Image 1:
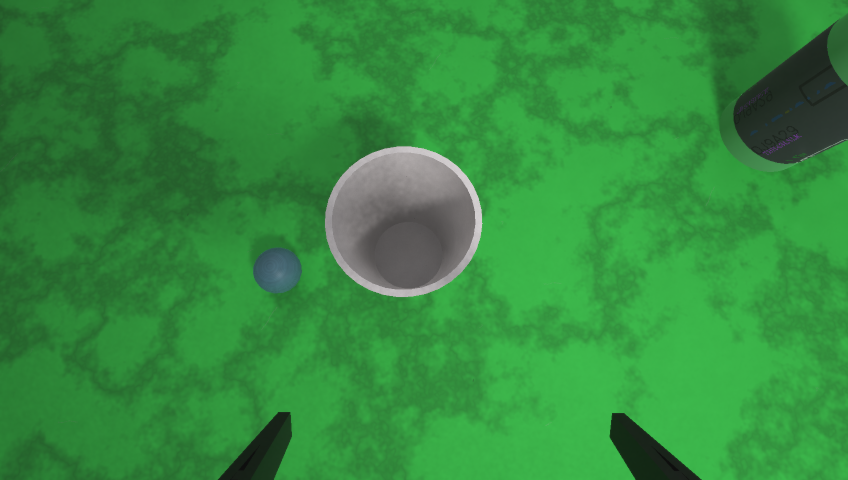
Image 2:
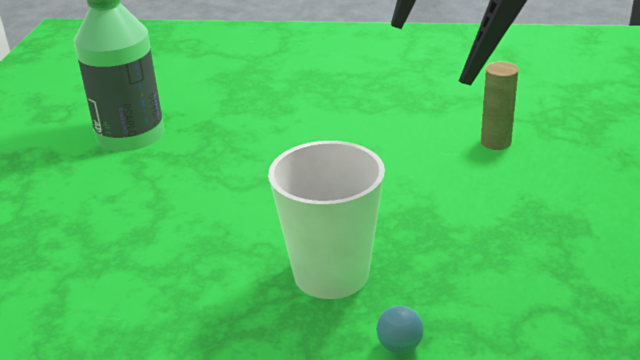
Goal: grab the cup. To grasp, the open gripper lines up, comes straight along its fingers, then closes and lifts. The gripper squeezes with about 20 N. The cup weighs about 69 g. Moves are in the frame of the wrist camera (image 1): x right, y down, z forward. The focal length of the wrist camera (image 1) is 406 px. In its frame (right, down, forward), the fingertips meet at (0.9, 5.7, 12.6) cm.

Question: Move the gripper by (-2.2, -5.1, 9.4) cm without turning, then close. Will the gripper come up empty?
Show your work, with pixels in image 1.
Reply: Open fingertips: (307, 250) and (490, 251)
Their height above the table: 7.7 cm
Way in: clear.
The fingers overlap it by 1.9 cm from their tips.
Width at the pads: 7.2 cm
Once gripped, the pads press on it about 15° from head-on.
Weight: about 69 g
Center of mass: (406, 241)
The pads can hold that.
Answer: No.
